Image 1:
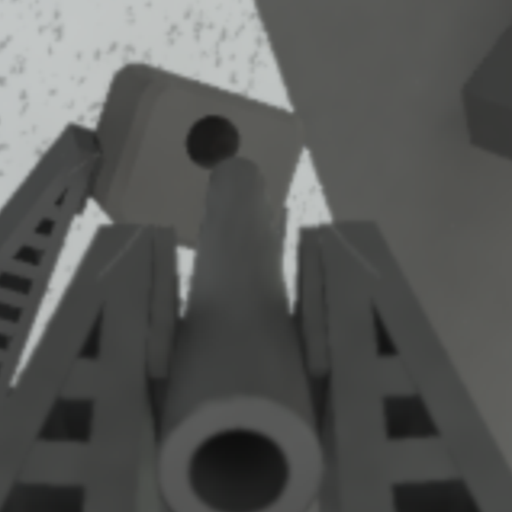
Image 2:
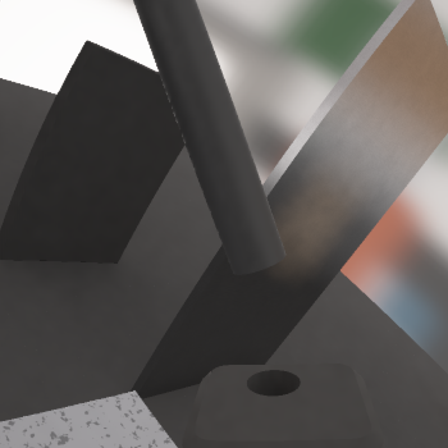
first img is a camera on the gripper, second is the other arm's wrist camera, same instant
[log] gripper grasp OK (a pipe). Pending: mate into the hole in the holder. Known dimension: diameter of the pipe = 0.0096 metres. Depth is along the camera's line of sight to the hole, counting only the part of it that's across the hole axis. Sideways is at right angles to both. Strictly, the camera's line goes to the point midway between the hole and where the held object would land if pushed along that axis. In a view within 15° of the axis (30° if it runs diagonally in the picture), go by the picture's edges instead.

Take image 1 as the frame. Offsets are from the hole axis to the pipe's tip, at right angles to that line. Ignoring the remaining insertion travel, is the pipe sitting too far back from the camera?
No.
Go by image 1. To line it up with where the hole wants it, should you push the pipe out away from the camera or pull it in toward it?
Push out
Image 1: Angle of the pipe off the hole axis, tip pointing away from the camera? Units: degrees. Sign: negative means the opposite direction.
16
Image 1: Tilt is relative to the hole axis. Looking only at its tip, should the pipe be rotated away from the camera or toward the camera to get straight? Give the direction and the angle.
Toward the camera, 16°
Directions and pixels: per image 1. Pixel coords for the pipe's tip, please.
(236, 184)
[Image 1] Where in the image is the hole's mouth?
(213, 142)
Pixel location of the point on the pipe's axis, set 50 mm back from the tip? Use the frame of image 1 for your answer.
(237, 236)
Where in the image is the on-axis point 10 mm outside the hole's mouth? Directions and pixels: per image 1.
(228, 150)
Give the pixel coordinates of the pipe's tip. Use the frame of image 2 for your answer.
(259, 263)
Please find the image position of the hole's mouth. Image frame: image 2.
(273, 382)
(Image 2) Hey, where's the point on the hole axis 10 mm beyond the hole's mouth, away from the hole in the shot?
(272, 336)
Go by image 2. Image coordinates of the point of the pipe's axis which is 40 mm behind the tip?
(179, 42)
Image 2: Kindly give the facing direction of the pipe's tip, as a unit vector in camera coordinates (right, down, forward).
[0.32, 0.87, 0.38]
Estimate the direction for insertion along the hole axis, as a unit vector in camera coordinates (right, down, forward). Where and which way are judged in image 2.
[0.02, 0.93, 0.36]
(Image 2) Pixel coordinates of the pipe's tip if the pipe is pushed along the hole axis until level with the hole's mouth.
(263, 393)
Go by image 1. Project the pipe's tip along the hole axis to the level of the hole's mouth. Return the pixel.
(197, 160)
